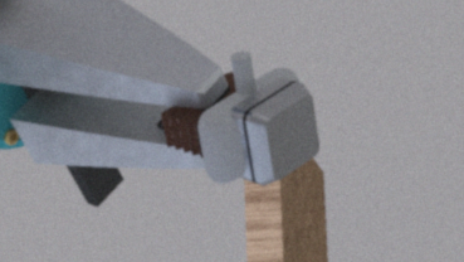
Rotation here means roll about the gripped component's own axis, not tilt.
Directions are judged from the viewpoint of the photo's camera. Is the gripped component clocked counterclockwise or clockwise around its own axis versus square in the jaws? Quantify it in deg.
Clockwise, 17 degrees

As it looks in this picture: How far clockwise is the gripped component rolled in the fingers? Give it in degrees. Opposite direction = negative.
+17

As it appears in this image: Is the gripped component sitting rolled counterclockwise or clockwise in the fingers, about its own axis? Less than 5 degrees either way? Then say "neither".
Clockwise
